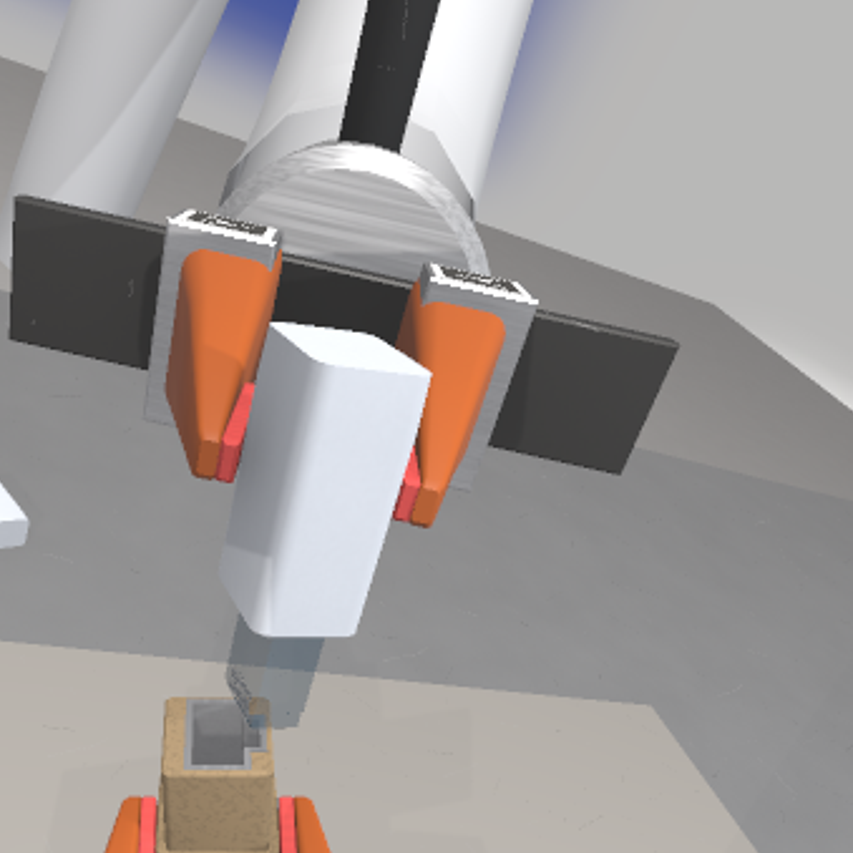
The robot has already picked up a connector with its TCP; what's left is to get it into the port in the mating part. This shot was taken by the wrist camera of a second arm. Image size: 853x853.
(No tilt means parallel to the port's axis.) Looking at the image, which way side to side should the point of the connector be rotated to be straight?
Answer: Right
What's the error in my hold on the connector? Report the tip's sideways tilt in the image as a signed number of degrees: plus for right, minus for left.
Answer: -10°
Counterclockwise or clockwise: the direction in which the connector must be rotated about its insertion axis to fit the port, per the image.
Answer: clockwise
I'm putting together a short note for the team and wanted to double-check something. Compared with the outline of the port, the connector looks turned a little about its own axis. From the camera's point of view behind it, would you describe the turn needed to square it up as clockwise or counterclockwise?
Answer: Clockwise
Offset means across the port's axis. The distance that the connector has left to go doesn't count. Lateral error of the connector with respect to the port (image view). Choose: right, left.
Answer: Right
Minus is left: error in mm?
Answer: 6 mm
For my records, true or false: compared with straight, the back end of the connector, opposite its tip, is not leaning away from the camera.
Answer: False
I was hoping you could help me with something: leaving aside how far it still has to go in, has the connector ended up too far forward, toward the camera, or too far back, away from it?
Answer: back
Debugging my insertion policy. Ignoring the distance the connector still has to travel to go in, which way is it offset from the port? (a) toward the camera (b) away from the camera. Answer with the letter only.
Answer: b
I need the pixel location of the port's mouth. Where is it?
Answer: (217, 732)
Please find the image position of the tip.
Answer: (259, 703)
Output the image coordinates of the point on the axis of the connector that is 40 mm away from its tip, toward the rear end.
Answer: (334, 402)
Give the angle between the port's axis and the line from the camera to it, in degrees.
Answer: 46 degrees
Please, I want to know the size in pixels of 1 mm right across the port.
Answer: 7.4
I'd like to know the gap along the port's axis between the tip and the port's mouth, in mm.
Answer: 3 mm
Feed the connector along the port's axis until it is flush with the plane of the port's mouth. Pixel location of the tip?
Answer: (258, 719)
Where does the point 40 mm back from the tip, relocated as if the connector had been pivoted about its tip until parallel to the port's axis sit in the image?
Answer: (272, 414)
